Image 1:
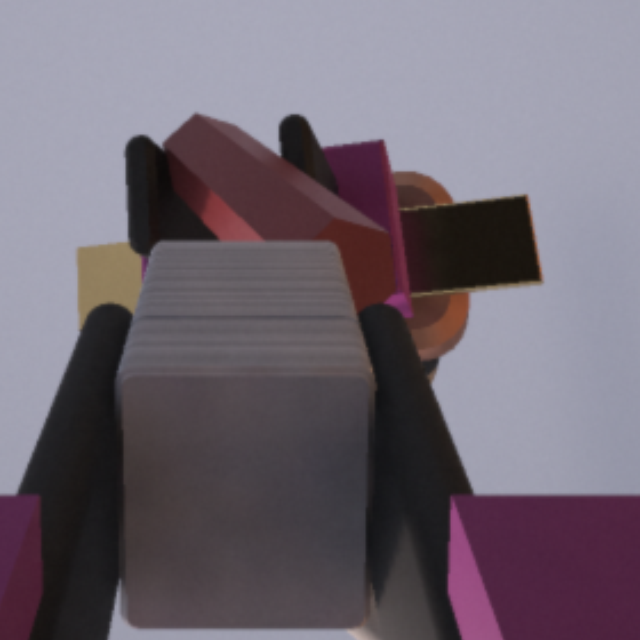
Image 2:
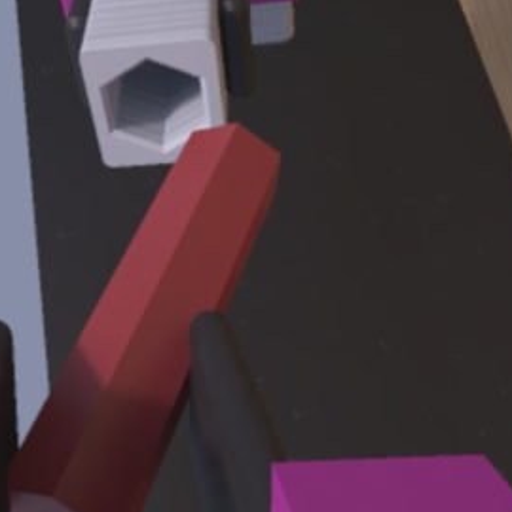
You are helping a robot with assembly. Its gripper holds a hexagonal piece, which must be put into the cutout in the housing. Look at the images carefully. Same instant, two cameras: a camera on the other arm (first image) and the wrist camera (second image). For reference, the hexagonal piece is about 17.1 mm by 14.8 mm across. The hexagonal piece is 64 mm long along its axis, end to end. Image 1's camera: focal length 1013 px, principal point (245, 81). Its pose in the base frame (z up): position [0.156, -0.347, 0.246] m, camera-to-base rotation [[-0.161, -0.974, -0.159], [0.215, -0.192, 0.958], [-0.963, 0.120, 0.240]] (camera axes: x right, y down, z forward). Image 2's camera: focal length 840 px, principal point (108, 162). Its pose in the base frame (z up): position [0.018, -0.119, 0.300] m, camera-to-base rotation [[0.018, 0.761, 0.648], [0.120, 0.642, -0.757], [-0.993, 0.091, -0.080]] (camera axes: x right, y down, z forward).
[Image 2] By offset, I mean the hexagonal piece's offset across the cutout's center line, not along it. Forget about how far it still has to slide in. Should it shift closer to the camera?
Yes
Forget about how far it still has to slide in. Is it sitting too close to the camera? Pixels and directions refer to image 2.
No
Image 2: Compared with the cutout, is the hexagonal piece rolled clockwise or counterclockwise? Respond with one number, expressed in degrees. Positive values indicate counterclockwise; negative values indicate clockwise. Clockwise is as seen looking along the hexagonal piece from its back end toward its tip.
-9
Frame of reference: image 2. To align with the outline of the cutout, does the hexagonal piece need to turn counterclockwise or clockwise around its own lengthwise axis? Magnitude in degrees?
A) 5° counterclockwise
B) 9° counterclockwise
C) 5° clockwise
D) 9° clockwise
B
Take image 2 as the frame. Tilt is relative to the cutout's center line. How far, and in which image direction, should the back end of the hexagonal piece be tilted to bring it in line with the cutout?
19° to the right
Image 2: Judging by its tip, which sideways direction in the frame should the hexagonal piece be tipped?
Left
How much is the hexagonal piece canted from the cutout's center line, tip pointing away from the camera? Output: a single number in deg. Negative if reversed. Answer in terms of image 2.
-5
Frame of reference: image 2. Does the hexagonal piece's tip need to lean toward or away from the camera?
It needs to lean away from the camera.
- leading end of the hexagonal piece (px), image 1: (343, 277)
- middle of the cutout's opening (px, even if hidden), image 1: (245, 341)
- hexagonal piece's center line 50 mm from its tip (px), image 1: (226, 175)
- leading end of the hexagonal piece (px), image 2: (234, 161)
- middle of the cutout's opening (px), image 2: (155, 107)
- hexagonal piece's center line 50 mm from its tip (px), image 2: (109, 421)
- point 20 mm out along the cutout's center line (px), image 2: (148, 183)
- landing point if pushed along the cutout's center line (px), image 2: (233, 119)
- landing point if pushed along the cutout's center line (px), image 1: (352, 309)
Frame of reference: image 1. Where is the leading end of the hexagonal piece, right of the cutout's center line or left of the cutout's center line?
right
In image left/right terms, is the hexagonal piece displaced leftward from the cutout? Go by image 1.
No
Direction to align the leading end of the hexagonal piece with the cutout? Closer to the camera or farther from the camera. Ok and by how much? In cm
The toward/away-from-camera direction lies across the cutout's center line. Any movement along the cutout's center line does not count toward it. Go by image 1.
farther, 0.2 cm
